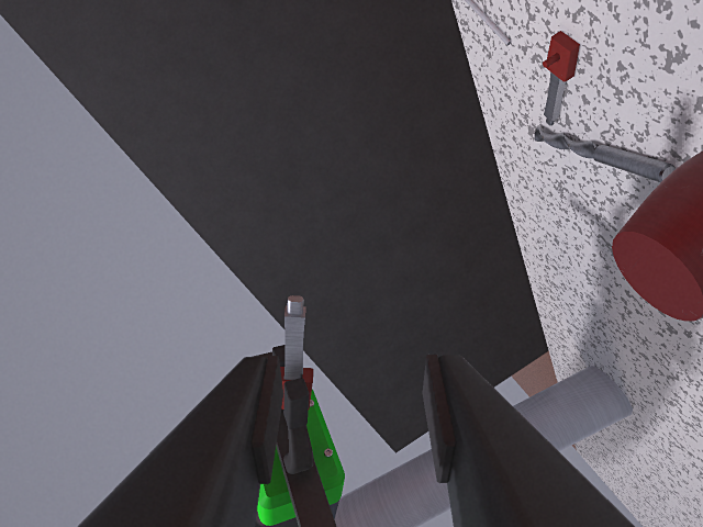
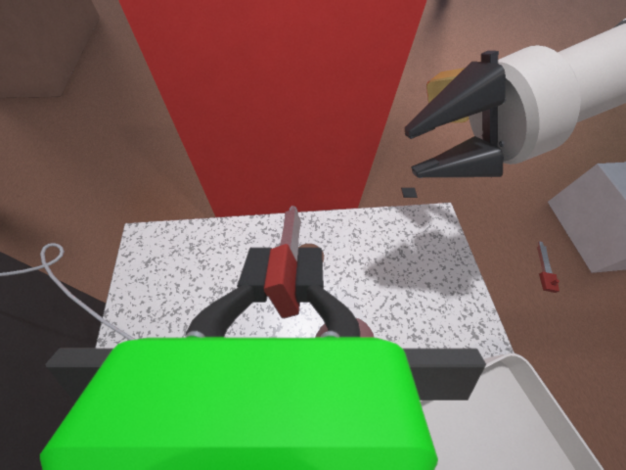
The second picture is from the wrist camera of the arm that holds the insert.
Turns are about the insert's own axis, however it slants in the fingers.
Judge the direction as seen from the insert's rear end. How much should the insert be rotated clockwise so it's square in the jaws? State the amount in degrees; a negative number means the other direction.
+21
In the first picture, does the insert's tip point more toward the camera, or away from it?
toward
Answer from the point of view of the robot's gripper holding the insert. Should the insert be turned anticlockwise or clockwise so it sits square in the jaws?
clockwise
